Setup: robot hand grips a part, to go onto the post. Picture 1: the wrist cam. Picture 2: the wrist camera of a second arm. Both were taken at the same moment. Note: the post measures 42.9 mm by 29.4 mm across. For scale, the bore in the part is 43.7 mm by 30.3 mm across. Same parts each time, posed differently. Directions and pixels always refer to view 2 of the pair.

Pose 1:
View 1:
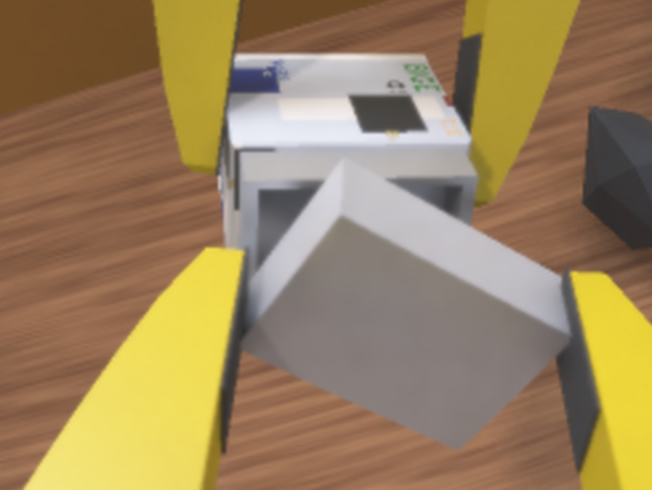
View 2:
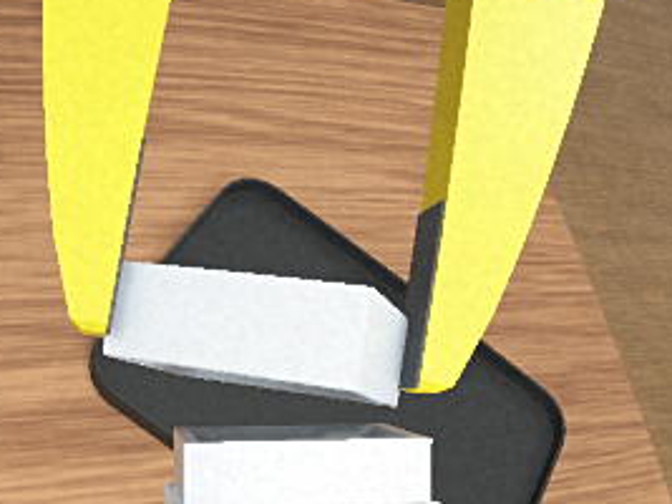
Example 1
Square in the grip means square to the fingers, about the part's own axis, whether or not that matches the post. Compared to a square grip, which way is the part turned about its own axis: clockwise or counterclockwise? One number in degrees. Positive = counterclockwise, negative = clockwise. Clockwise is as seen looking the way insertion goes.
-28.5

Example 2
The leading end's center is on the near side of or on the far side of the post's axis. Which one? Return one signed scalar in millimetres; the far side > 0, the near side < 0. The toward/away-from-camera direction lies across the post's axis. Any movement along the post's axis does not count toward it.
0

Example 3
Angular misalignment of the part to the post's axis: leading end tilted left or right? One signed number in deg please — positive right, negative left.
-9.5
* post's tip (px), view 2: (294, 432)

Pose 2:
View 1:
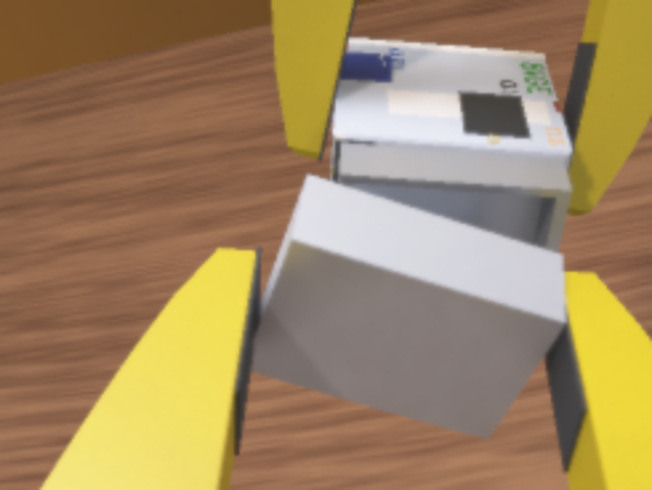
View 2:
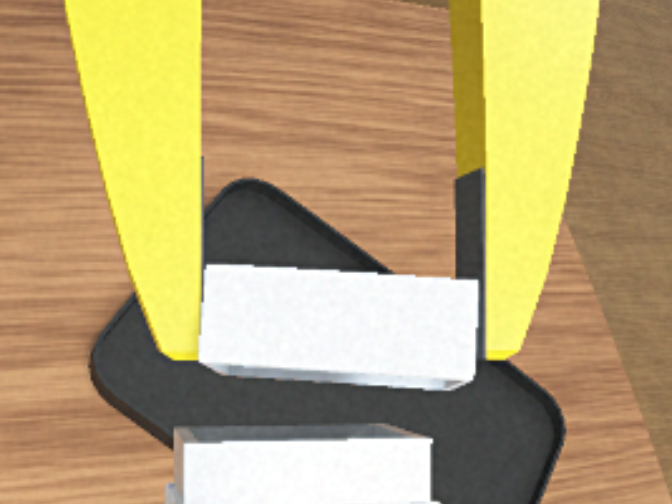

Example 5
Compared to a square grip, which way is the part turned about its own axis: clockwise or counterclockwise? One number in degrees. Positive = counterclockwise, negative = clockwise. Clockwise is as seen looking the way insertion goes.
-13.4

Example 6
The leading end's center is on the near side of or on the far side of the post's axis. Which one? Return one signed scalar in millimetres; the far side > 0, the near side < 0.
2

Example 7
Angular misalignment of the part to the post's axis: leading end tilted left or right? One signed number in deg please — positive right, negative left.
-3.9
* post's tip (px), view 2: (294, 432)

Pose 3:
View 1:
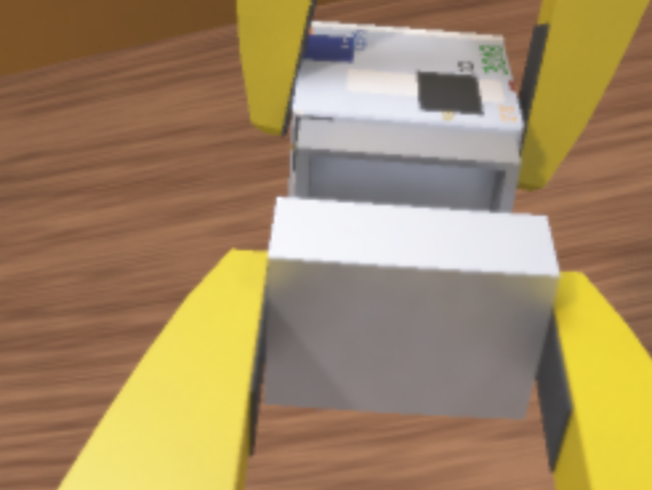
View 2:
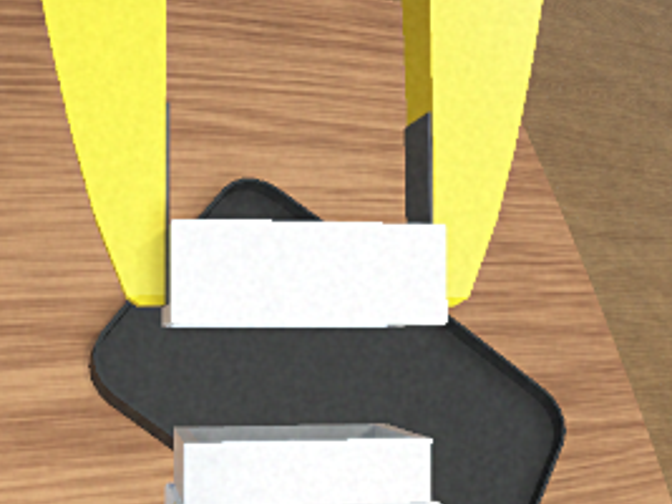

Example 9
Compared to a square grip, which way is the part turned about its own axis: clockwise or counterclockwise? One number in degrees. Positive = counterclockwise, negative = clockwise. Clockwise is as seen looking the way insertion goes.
0.0

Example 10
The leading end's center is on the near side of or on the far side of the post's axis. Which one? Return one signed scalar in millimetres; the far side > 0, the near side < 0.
0

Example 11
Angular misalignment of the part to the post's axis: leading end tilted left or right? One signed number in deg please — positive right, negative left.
0.0
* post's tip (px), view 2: (294, 432)

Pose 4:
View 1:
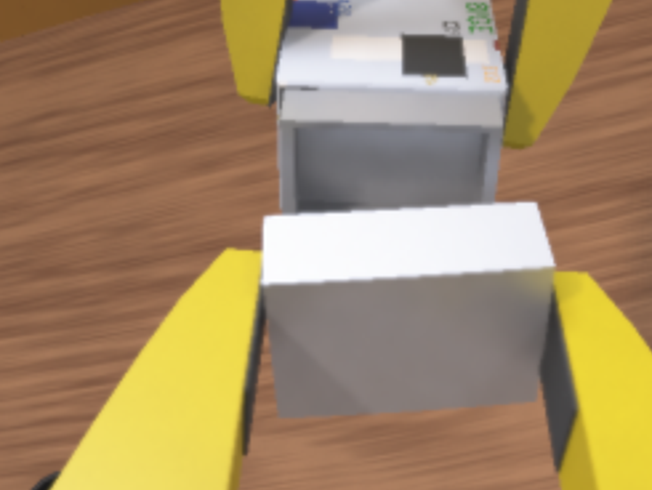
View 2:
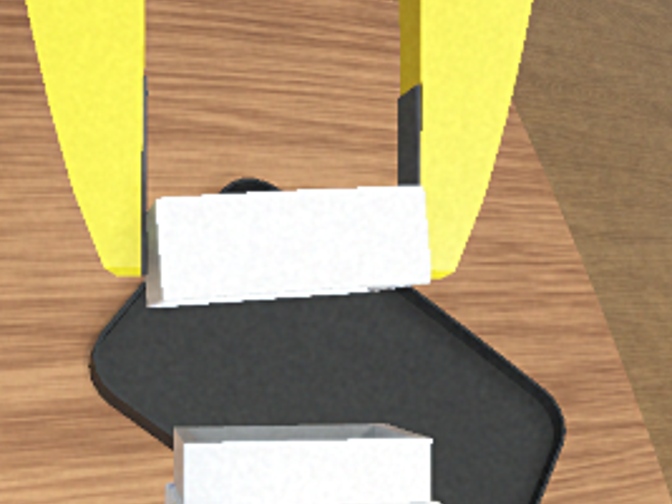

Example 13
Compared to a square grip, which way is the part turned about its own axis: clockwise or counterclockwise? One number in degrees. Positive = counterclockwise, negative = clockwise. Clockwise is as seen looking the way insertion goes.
5.5

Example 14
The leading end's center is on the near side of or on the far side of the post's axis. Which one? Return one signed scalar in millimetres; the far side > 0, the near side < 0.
2

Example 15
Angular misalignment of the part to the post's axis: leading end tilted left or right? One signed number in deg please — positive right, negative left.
4.3
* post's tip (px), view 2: (294, 432)

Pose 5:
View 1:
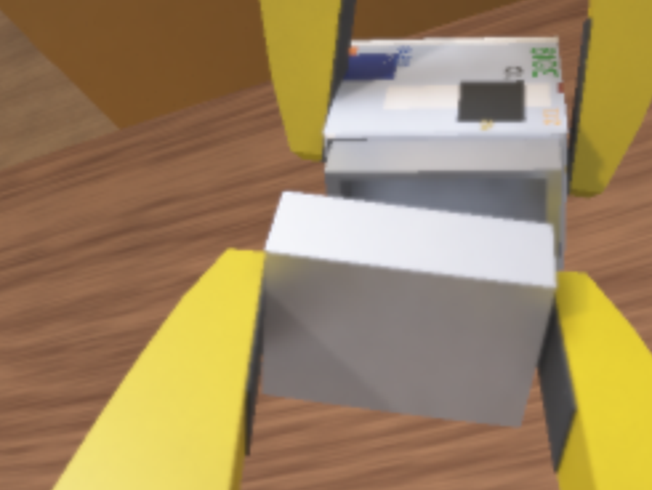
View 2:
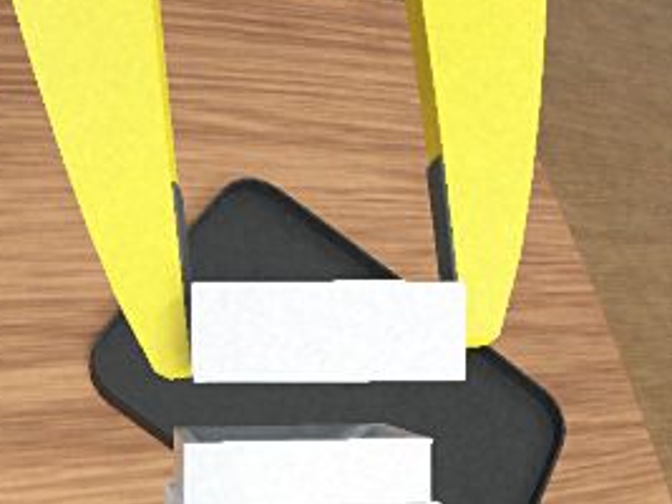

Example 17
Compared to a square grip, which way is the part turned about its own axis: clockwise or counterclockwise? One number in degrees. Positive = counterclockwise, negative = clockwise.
0.2

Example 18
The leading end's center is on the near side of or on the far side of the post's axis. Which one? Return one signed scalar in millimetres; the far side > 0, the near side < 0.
4

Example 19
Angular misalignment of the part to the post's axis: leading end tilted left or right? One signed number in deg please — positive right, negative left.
0.4
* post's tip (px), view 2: (294, 432)

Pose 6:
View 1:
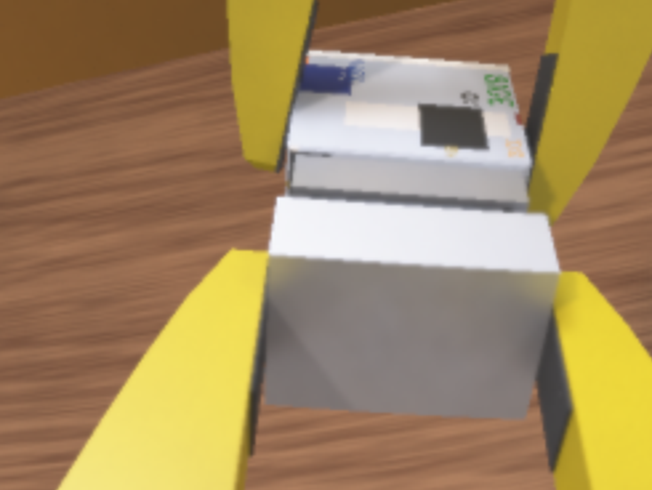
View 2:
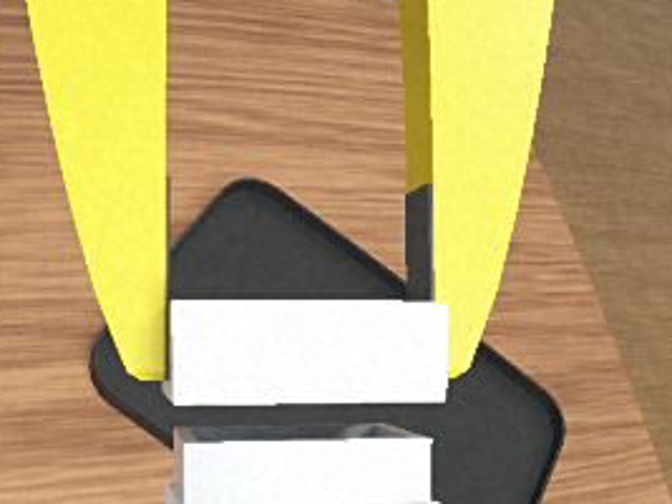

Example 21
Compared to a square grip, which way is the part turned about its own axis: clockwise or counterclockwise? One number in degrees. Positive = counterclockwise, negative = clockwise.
0.0

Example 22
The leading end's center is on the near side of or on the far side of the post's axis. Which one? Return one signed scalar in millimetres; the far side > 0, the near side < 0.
0

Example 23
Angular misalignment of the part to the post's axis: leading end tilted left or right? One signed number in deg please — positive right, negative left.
0.0
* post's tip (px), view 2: (294, 432)
